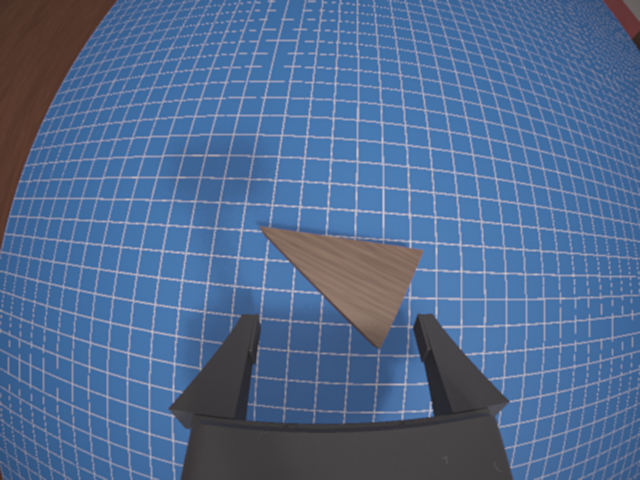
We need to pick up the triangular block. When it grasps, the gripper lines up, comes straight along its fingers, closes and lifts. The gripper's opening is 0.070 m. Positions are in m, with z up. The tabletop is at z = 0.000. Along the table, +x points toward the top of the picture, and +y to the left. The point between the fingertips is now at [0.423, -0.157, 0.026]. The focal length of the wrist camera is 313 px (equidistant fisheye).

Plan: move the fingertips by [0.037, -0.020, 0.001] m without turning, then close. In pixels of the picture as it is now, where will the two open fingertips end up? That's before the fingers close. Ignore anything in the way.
[305, 240] and [449, 241]

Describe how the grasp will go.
The fingers miss it, and close on air.

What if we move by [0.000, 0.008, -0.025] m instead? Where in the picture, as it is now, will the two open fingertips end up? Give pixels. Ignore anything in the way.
[253, 320] and [385, 321]

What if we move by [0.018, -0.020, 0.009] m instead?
[304, 278] and [459, 277]

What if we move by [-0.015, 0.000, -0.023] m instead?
[267, 350] and [401, 349]

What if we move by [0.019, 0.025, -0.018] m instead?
[220, 282] and [355, 285]

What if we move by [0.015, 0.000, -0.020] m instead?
[266, 292] and [401, 292]

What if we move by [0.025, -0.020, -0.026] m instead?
[306, 275] and [431, 275]
